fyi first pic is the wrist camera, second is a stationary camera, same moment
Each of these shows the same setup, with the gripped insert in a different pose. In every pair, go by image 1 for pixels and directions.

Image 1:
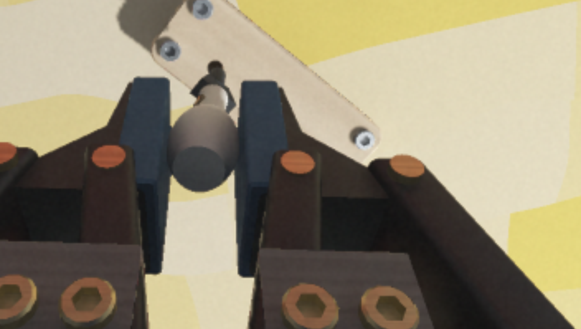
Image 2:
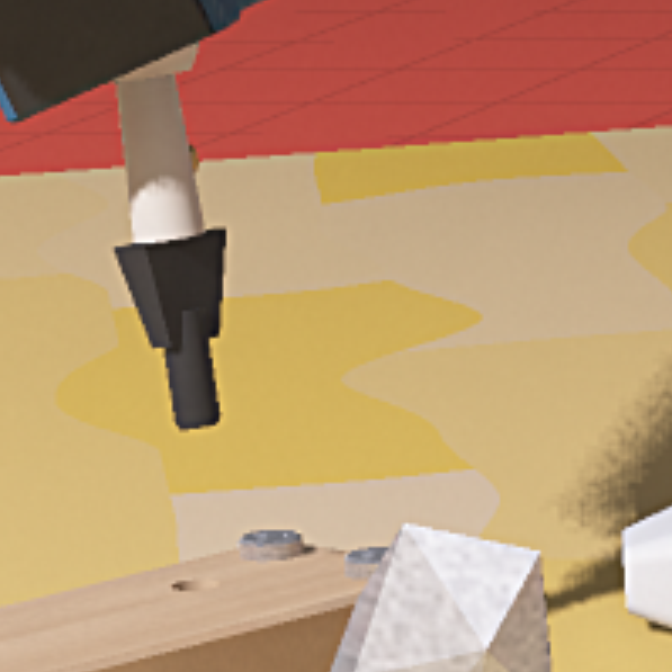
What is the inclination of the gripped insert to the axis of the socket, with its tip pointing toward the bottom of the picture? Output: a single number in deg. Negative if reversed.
-6

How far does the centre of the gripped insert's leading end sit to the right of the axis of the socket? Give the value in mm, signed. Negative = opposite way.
0.5
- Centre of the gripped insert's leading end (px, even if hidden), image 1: [217, 74]
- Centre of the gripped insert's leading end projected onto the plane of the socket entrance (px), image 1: [216, 63]

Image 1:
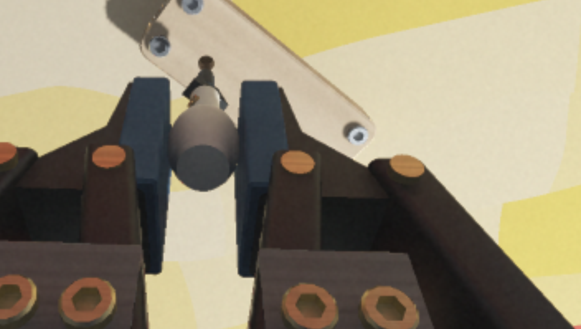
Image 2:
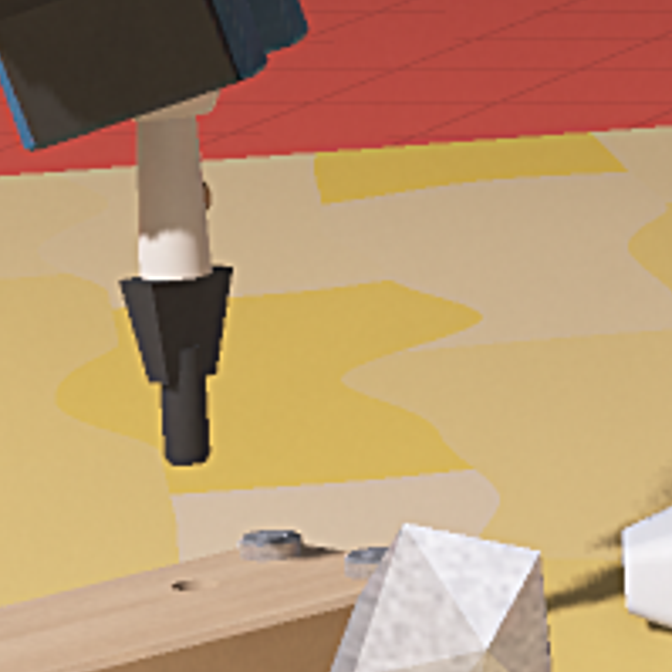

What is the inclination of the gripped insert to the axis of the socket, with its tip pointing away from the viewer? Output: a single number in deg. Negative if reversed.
0

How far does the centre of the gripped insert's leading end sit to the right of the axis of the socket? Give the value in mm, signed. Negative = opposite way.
0.0
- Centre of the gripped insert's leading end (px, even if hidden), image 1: [205, 76]
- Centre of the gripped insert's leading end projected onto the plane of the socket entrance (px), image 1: [206, 63]
